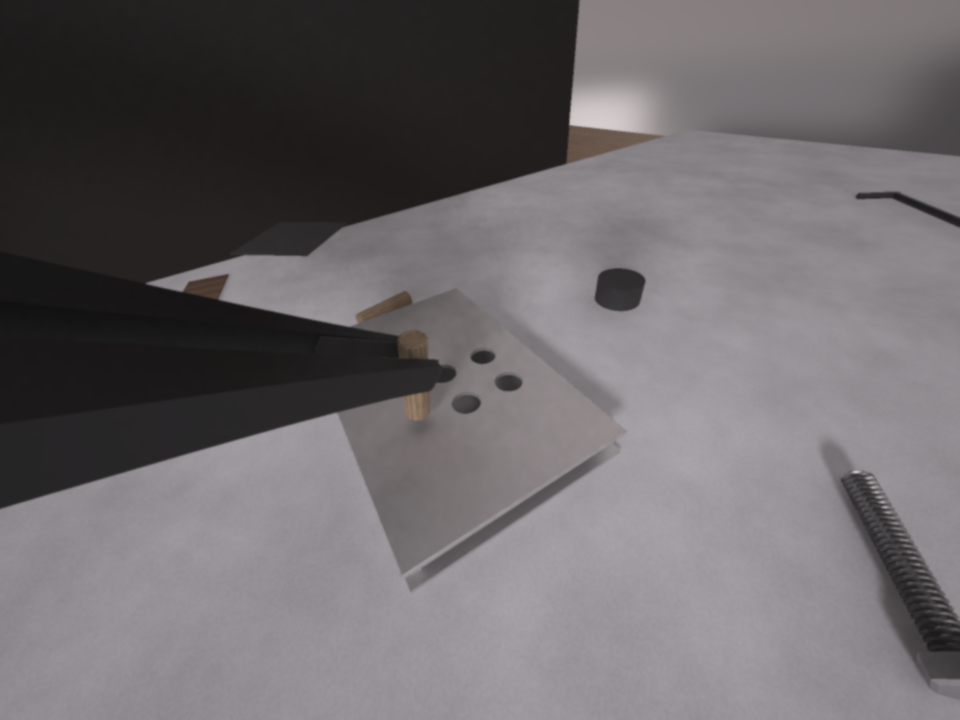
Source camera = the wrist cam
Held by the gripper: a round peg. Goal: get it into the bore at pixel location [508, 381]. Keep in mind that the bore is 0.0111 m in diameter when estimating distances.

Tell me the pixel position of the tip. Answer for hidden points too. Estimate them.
(417, 411)
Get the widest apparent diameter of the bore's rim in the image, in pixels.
28 px
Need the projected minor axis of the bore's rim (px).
20 px
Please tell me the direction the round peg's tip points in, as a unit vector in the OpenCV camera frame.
[-0.07, 0.75, 0.65]
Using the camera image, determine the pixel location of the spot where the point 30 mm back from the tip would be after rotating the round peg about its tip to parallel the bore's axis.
(399, 345)
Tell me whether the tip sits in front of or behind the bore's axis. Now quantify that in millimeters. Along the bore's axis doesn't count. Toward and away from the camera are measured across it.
in front, 13 mm
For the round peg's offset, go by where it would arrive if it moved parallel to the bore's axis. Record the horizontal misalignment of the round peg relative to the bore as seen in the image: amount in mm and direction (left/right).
35 mm left
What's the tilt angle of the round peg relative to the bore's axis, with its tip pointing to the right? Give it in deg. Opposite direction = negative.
-8
